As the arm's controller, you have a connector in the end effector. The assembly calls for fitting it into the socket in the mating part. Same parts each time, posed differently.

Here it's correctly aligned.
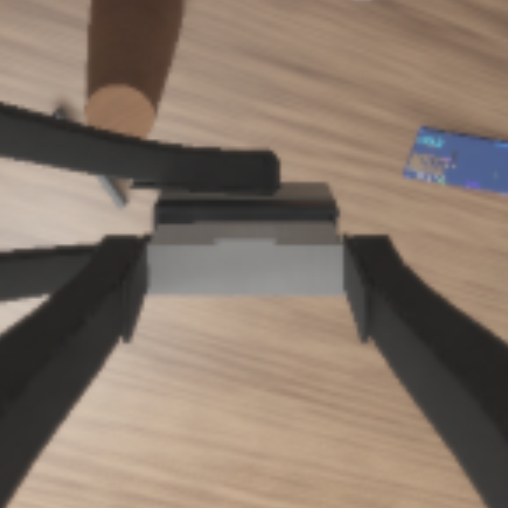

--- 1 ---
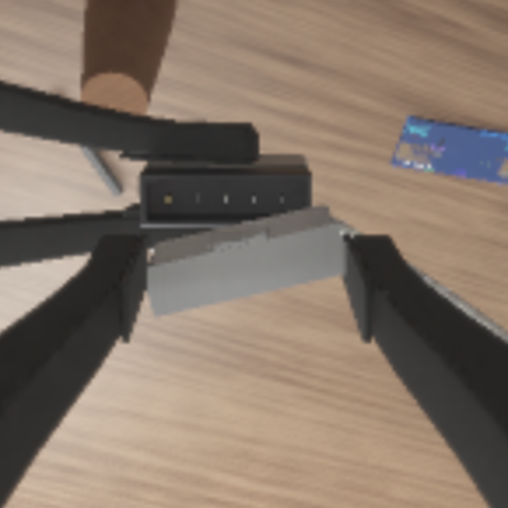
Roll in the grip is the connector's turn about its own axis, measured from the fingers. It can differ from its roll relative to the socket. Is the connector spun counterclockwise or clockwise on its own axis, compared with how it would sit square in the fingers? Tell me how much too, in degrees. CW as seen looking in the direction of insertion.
Counterclockwise, 13°
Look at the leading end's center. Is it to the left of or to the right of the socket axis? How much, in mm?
Right, 4.2 mm
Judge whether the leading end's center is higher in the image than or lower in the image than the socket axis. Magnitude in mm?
Lower, 3.4 mm
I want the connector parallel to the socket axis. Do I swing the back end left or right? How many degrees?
0°
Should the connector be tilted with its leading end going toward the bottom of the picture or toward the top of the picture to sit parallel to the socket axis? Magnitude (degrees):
0°
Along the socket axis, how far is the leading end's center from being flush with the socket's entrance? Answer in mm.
Can't tell exactly from nearly end-on: about 13 to 34 mm. A look from the side would settle it.

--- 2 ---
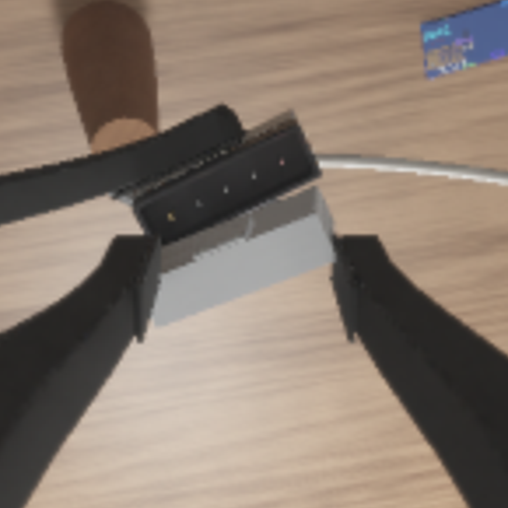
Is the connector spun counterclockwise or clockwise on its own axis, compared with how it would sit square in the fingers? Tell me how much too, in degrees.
Counterclockwise, 25°
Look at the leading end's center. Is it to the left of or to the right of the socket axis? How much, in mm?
Right, 3.7 mm
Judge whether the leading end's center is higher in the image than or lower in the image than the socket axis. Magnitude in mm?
Lower, 7.2 mm
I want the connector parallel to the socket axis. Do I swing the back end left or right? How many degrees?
Right, 7°
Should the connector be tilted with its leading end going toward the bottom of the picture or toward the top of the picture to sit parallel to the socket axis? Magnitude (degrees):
Down, 7°
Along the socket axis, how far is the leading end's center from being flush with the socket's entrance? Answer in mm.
Can't tell exactly from nearly end-on: about 0 to 17 mm. A look from the side would settle it.
